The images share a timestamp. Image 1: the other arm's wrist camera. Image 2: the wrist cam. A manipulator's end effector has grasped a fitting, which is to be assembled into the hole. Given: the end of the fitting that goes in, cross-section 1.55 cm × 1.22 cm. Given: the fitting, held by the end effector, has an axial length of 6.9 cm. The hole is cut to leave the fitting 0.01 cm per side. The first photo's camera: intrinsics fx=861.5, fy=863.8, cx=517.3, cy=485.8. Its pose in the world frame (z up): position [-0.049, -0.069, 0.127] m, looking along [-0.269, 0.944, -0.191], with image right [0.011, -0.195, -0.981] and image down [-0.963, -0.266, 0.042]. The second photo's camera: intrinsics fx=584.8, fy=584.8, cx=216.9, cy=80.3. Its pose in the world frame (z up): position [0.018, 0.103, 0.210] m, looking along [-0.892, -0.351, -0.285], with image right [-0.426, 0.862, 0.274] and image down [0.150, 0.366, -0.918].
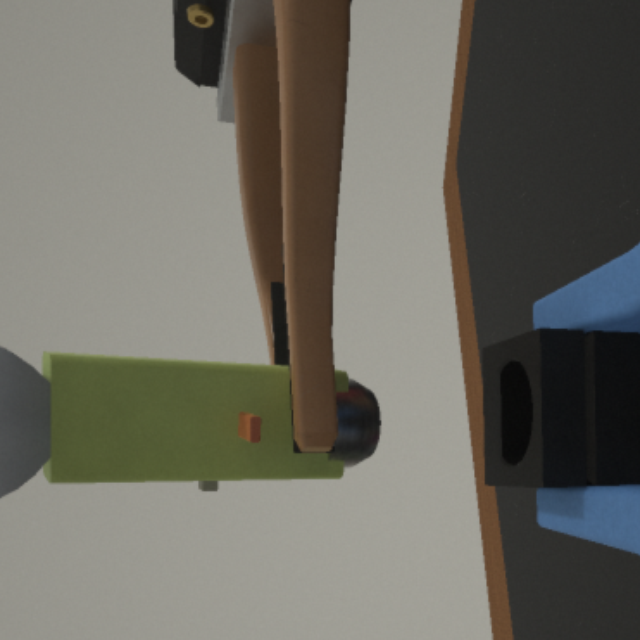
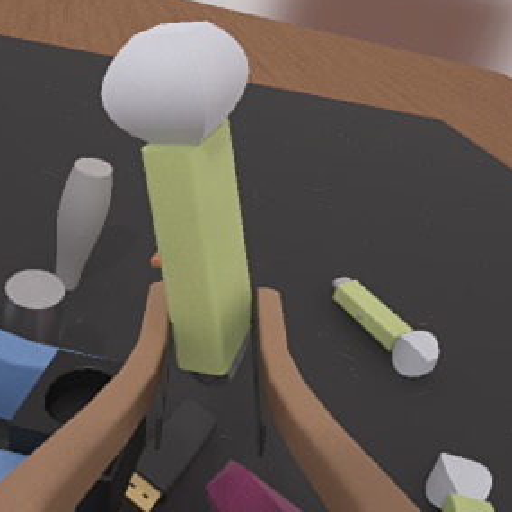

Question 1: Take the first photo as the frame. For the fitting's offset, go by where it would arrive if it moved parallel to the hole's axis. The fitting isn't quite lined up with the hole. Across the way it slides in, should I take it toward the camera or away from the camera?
toward
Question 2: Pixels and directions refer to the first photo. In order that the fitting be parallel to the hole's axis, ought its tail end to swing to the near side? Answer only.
no
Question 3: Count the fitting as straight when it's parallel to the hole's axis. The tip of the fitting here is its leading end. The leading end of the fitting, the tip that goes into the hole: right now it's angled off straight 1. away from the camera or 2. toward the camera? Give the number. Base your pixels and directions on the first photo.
1
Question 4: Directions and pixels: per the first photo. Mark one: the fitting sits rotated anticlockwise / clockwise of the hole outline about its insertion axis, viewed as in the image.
clockwise
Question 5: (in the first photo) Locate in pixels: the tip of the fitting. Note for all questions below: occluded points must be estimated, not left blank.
x=365, y=423
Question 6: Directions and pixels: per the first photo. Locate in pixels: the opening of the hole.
x=510, y=412
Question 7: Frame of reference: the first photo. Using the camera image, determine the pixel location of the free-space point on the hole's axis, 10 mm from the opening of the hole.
x=447, y=412
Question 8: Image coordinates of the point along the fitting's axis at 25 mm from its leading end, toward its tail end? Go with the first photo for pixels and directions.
x=221, y=420
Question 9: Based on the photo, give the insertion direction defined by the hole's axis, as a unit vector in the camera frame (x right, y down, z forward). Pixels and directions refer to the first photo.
[0.92, -0.03, 0.40]
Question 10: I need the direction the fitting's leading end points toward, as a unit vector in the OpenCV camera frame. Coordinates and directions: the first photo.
[0.82, -0.02, 0.57]
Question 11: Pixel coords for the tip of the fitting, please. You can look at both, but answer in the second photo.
x=221, y=364
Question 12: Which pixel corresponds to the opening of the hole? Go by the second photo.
x=82, y=394
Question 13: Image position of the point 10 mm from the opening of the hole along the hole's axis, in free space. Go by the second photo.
x=82, y=355
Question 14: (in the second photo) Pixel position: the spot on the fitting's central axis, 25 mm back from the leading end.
x=204, y=254
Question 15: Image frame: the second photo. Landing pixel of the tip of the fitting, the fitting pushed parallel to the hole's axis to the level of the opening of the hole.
x=216, y=423
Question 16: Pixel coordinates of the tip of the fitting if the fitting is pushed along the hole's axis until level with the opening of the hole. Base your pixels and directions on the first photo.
x=445, y=423
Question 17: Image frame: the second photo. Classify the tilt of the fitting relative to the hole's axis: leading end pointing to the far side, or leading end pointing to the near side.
near side
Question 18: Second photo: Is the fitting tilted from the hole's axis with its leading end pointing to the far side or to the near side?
near side
